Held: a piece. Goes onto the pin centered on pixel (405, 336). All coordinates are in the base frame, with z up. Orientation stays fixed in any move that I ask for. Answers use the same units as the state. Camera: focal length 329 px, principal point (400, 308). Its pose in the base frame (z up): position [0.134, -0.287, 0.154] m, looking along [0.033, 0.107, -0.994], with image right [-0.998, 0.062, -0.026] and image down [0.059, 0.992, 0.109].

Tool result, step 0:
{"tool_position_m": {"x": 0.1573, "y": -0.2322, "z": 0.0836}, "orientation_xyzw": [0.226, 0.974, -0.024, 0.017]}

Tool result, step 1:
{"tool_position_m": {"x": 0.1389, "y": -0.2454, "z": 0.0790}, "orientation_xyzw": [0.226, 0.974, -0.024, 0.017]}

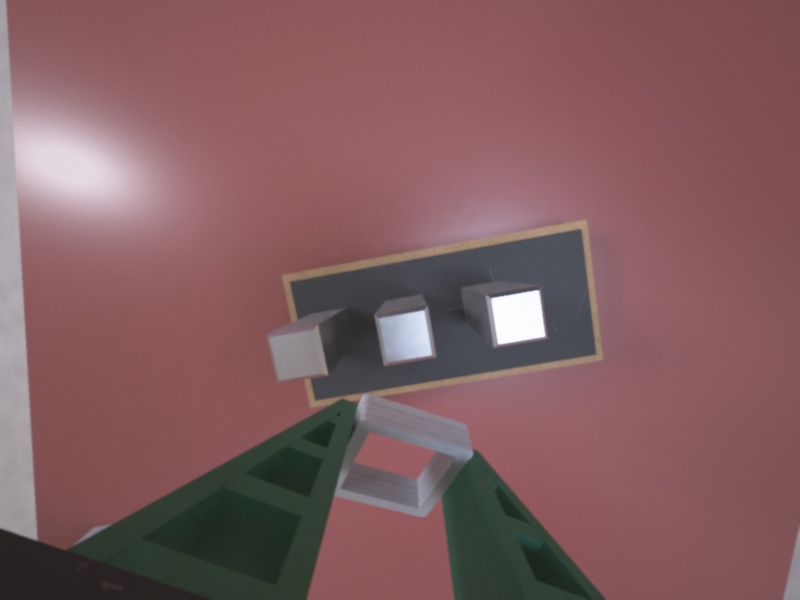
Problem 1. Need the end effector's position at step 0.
{"x": 0.1573, "y": -0.2322, "z": 0.0836}
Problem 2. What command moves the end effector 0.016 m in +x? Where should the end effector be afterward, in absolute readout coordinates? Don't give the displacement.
{"x": 0.1549, "y": -0.2454, "z": 0.0790}
